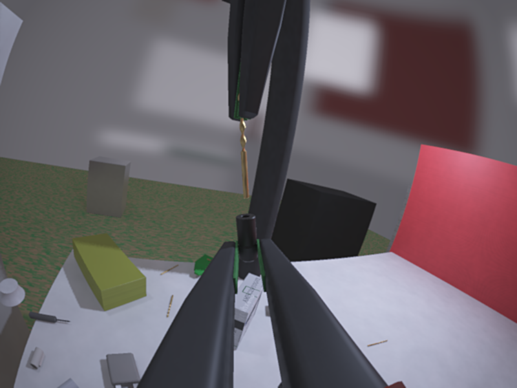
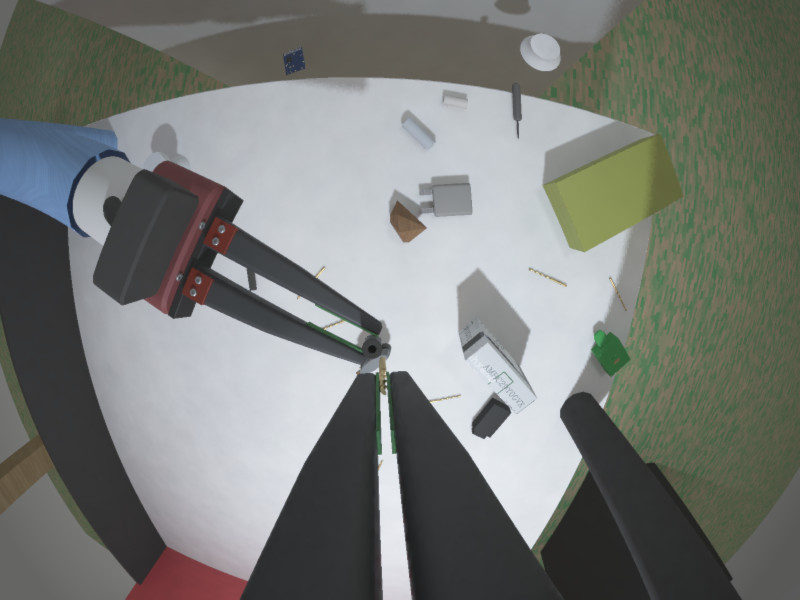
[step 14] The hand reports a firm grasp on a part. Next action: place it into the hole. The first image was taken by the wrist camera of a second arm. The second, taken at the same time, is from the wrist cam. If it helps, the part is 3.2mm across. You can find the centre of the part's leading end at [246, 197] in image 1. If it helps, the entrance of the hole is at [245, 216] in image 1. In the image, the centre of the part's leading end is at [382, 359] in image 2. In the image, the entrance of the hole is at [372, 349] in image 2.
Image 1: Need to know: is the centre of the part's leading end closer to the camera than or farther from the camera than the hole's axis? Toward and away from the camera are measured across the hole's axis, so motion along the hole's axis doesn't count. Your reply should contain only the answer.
farther
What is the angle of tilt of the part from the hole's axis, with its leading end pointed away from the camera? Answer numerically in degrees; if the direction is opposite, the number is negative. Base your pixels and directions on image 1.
0.0
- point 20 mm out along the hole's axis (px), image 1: [243, 180]
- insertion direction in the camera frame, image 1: [0.05, 0.98, 0.20]
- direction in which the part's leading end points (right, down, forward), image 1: [0.05, 0.98, 0.20]
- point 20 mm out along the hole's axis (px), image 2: [371, 355]
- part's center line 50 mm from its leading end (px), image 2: [383, 384]
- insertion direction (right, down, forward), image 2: [-0.06, 0.00, 1.00]
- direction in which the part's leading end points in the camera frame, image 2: [-0.06, 0.00, 1.00]
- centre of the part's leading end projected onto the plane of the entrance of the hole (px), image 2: [382, 356]
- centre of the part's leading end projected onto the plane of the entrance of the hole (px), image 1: [247, 212]
